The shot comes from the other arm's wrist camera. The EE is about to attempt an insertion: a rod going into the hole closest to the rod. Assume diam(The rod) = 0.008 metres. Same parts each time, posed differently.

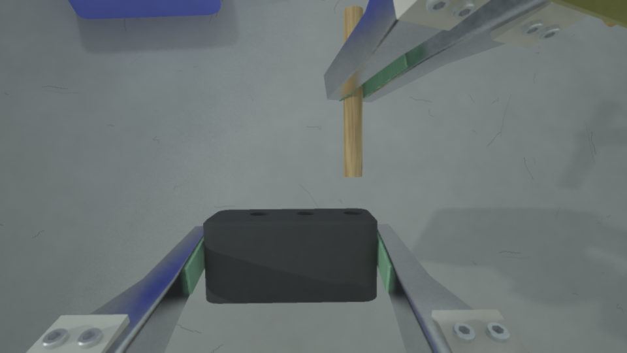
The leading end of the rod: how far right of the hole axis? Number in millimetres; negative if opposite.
0.0

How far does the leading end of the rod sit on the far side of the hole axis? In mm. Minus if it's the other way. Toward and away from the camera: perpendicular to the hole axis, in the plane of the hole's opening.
0.0

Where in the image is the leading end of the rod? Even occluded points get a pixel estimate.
(352, 176)

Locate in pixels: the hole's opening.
(352, 212)

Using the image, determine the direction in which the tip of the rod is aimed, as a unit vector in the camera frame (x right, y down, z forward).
[0.01, 1.00, 0.09]

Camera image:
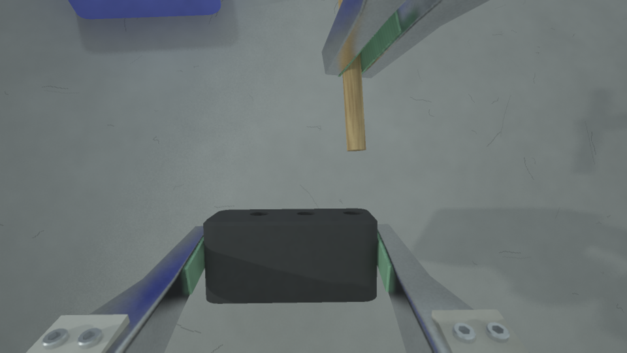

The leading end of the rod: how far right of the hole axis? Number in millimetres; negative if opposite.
1.5

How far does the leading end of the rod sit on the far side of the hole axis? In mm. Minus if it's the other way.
-2.0

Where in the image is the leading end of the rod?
(356, 150)

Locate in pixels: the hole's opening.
(352, 212)

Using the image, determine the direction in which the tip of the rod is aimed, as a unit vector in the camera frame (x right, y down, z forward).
[0.06, 1.00, -0.01]
